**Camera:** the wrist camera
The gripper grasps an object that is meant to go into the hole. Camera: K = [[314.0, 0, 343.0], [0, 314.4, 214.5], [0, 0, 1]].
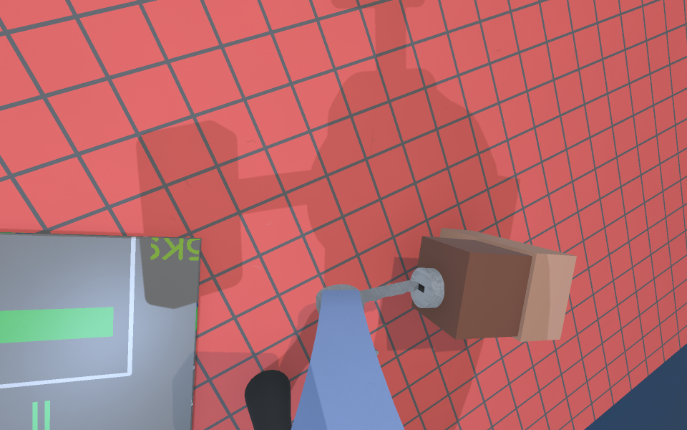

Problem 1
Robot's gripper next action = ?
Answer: Swing the object's rear end 11.9 deg up in the image and 4.6 deg closer to the camera, pivoting on its tip. Turn it 16.0 deg counterclockwise, as seen from its rear end. Shift the object 1.1 mm down in the image and 1.7 mm farther from the camera. Then push it straight in.
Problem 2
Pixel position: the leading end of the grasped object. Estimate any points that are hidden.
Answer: (417, 285)
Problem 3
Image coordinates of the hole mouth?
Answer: (420, 287)
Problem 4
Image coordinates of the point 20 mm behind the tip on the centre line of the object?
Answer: (378, 293)
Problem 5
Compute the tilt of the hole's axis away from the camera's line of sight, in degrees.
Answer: 56.1
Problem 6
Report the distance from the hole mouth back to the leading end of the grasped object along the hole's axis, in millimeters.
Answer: 2.7
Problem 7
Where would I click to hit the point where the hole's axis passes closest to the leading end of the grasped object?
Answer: (415, 287)
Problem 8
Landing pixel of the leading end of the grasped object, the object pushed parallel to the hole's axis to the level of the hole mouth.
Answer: (422, 285)
